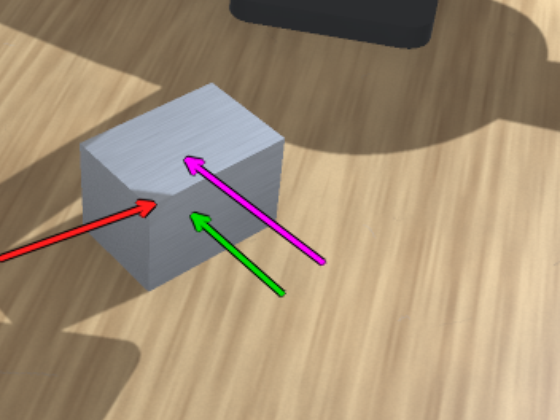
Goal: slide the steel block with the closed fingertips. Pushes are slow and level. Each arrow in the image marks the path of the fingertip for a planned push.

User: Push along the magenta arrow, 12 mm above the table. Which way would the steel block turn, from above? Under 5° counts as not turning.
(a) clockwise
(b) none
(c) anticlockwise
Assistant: c
